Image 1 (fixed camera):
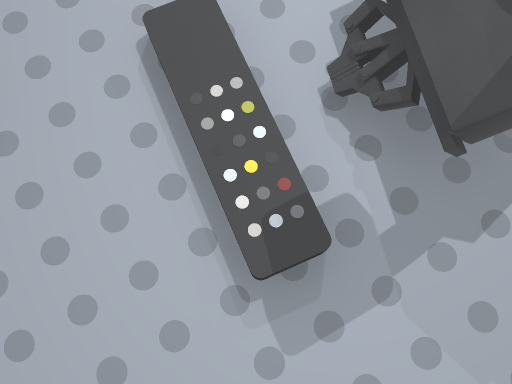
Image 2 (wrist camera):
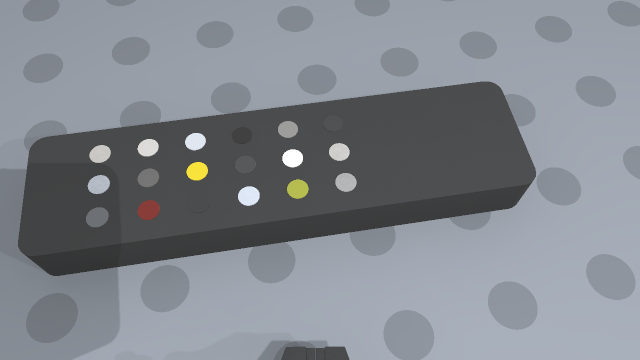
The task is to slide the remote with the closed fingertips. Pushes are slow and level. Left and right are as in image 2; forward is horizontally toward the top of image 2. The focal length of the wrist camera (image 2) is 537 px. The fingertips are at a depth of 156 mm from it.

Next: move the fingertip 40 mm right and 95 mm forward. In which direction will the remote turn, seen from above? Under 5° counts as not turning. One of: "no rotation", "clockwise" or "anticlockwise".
anticlockwise

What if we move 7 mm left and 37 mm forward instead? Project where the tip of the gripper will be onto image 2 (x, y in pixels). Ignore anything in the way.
[292, 242]

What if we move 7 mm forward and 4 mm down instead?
[315, 340]

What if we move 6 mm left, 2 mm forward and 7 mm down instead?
[295, 357]
